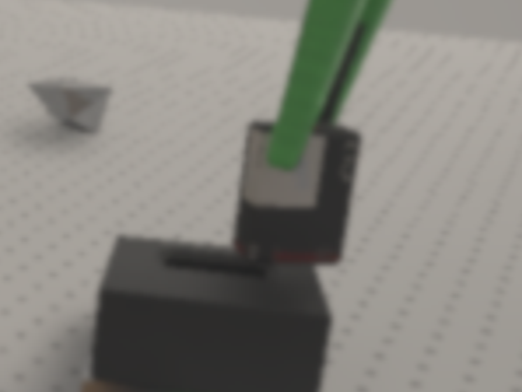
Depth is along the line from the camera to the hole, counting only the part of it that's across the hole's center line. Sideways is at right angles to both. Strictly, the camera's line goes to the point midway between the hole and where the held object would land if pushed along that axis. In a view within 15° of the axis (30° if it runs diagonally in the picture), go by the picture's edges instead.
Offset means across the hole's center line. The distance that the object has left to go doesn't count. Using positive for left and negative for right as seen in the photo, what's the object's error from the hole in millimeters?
-12.4 mm
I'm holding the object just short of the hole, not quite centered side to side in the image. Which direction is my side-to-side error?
Rightward.
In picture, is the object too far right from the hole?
Yes
